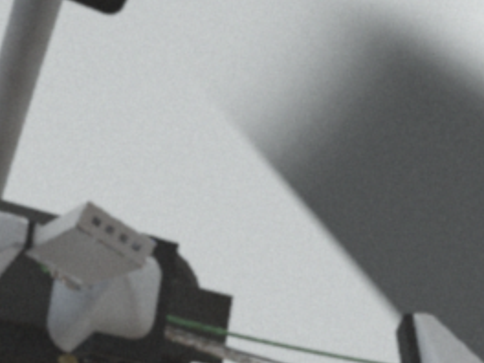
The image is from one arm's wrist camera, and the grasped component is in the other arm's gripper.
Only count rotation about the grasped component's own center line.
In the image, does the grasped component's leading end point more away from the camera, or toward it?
toward
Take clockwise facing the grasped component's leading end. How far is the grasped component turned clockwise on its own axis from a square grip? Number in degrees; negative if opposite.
16
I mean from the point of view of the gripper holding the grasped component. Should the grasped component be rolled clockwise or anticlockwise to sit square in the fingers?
clockwise
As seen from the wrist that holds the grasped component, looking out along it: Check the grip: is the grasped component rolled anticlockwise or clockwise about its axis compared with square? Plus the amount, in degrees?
16° anticlockwise
